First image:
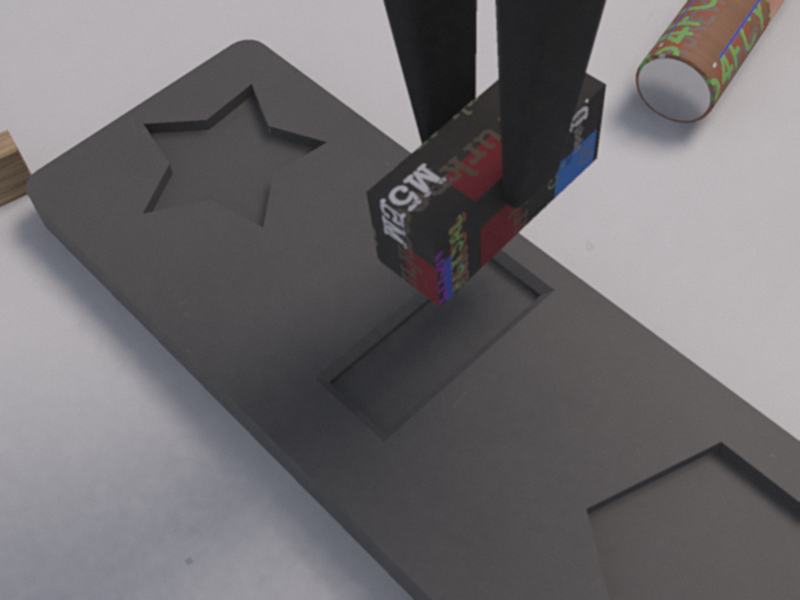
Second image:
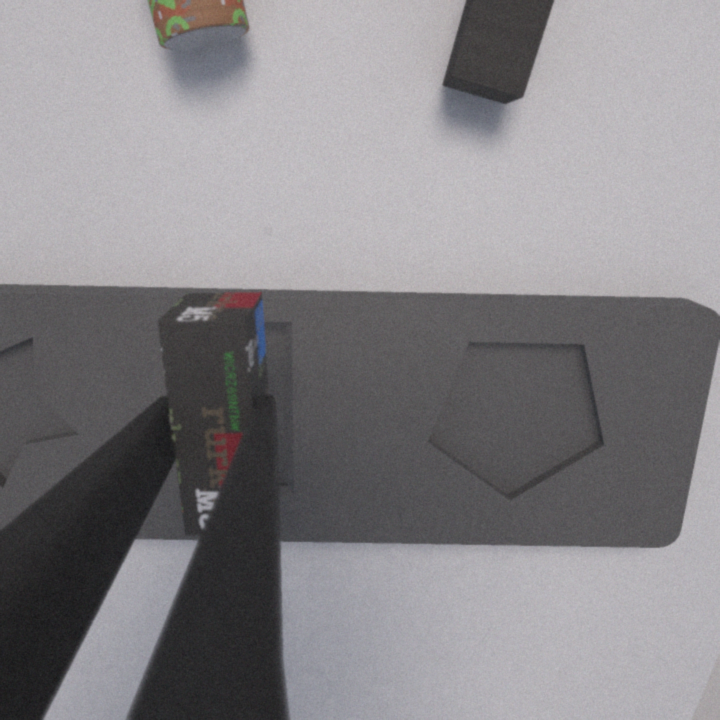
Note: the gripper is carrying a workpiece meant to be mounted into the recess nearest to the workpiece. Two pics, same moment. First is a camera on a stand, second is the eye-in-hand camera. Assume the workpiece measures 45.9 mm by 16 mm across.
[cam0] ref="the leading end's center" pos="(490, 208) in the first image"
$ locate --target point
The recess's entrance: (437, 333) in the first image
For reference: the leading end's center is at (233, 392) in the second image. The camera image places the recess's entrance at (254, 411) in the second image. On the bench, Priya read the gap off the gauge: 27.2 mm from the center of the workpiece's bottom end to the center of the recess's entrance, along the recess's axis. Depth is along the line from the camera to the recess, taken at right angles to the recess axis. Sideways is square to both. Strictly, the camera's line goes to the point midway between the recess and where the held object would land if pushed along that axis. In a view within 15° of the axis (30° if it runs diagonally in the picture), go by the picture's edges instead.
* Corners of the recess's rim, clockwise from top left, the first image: (328, 377), (484, 247), (541, 290), (383, 429)
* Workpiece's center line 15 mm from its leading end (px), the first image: (489, 158)
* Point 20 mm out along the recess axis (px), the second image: (242, 442)
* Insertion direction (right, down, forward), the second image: [0.00, -0.31, 0.95]
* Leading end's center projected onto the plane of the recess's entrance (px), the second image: (252, 357)
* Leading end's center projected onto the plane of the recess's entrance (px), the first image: (487, 288)
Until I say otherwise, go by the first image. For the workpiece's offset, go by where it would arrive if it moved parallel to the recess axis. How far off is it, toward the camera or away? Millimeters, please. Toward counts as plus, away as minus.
-11.4 mm
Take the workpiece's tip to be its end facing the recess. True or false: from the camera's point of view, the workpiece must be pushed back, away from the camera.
False
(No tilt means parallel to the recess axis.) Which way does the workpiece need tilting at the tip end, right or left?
Left
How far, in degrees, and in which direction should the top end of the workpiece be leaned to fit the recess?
1.8° to the right
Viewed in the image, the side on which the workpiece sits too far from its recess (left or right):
Right
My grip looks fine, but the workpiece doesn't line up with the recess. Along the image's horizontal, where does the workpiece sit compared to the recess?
To the right of it.
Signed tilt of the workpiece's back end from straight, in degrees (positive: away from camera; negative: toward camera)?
-1.7°
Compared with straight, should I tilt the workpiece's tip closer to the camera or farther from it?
Closer to the camera.
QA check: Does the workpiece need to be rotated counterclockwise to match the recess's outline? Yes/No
No
